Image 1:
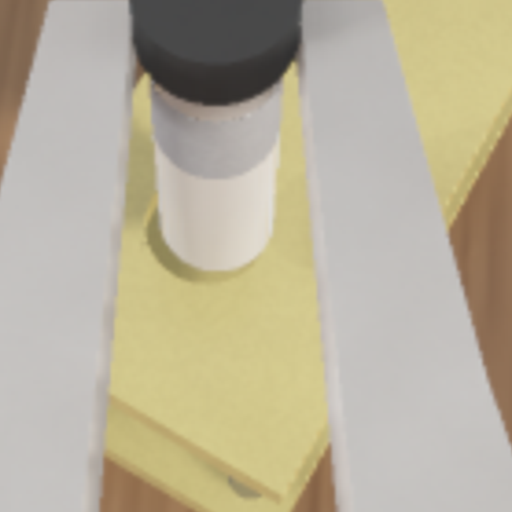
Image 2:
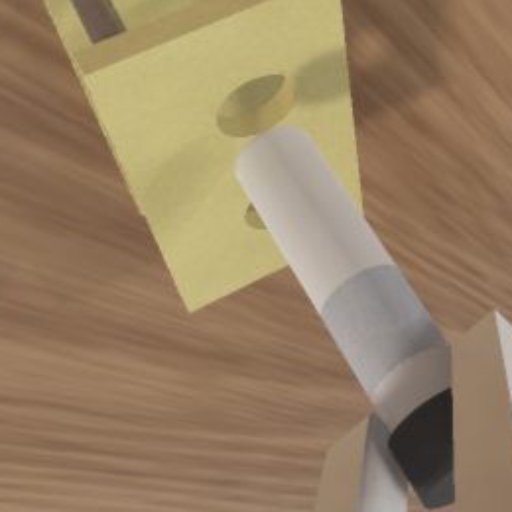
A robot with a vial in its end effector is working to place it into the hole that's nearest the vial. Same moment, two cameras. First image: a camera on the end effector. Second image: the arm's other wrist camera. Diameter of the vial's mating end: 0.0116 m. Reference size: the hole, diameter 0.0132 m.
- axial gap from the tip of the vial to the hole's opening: 10 mm
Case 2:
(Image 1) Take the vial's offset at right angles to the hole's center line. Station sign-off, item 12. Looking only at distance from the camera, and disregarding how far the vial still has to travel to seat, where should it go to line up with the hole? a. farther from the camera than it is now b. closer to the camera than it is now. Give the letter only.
a
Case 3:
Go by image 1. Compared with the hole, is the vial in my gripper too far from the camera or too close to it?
It's too close to the camera.
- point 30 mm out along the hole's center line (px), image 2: (351, 263)
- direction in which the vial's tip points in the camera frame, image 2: [-0.52, -0.70, 0.49]
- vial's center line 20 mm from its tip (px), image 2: (337, 258)
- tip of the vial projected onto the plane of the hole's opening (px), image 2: (242, 103)
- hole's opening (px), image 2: (257, 106)
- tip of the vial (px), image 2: (270, 152)
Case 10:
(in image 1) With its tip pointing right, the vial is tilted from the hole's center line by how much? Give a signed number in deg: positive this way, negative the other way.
2
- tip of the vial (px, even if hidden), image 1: (216, 220)
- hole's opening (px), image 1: (206, 225)
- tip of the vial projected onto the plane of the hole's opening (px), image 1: (213, 252)
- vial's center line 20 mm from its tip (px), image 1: (216, 145)
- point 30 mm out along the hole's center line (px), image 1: (215, 113)
